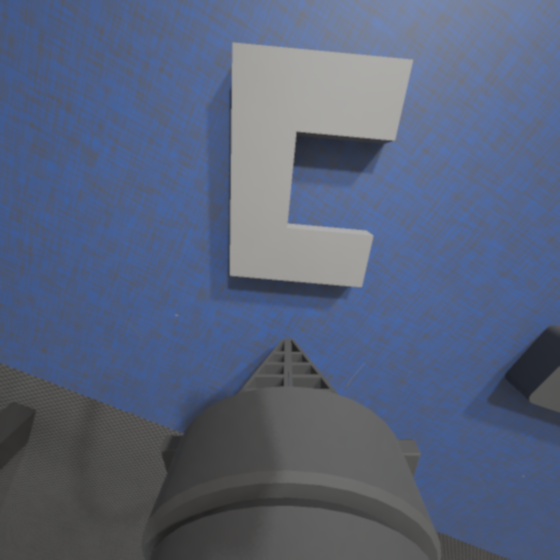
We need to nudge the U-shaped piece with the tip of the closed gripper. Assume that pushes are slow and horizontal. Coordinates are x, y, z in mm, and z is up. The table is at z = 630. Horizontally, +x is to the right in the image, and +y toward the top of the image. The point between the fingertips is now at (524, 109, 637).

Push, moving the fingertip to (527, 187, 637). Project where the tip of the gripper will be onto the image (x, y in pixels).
(295, 219)

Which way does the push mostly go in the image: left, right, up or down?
up

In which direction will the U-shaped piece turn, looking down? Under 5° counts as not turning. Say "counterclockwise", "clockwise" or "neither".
neither
